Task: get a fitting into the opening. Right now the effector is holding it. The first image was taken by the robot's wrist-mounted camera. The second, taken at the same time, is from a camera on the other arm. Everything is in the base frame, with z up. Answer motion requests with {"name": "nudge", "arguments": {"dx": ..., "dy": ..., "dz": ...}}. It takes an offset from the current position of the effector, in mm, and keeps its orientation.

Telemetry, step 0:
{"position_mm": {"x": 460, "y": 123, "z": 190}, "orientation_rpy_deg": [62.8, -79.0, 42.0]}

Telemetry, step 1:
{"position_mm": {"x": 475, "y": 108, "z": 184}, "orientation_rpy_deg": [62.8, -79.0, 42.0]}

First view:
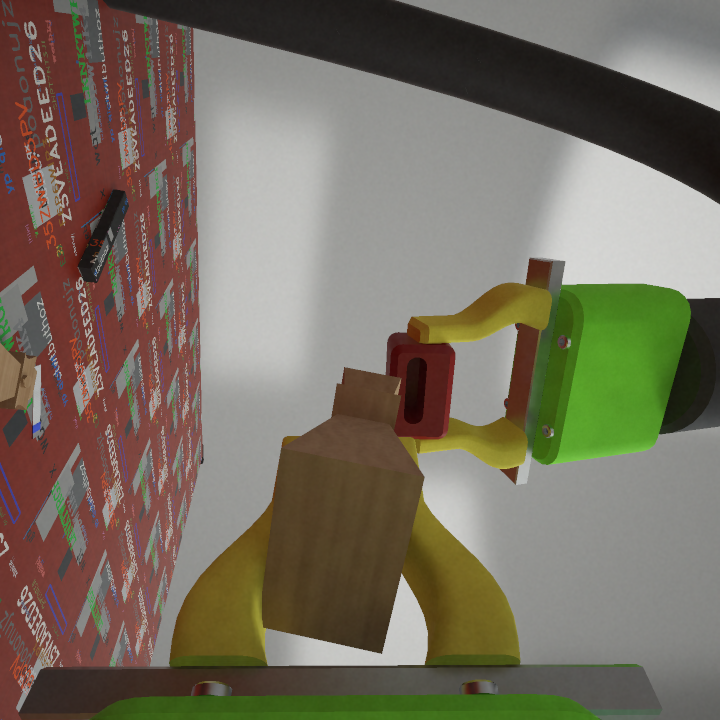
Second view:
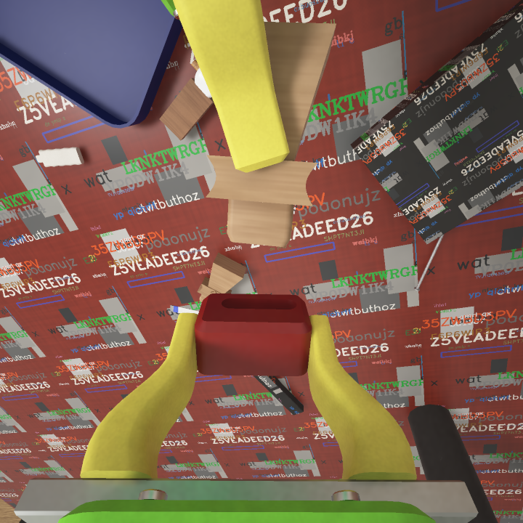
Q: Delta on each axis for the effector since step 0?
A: {"x": 15, "y": -15, "z": -6}

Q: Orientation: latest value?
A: [62.8, -79.0, 42.0]
